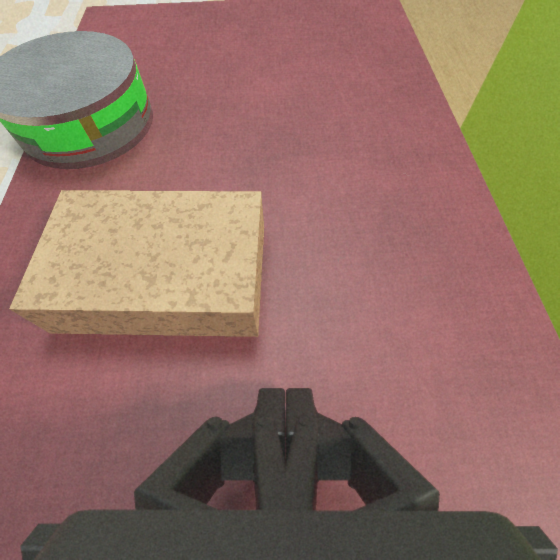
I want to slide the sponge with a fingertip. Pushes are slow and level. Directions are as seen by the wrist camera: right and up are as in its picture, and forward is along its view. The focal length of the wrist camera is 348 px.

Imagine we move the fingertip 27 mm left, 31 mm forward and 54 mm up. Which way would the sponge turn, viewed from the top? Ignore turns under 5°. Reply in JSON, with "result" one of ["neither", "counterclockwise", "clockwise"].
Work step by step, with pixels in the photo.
The push goes from (285, 408) to (227, 267).
In the photo, it goes mostly up.
The center of mass is at (156, 261).
The push's line passes right of the center of mass.
Pushing up, right of the center of mass, turns it counterclockwise.
Answer: {"result": "counterclockwise"}

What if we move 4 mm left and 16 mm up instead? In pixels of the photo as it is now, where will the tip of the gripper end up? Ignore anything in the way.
(274, 366)
